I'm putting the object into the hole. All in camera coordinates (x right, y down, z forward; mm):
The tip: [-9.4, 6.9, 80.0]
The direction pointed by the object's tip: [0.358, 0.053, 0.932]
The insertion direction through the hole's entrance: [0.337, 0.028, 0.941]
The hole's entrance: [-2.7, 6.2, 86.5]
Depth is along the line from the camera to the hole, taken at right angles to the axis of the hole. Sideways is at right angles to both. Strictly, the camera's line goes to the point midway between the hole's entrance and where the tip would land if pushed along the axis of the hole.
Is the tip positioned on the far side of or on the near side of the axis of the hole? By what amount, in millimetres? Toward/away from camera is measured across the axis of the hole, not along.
4.2 mm to the far side

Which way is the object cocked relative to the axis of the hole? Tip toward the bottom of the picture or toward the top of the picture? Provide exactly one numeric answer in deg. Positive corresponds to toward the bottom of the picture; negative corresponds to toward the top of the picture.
2

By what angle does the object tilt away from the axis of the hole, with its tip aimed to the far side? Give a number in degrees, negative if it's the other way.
-1
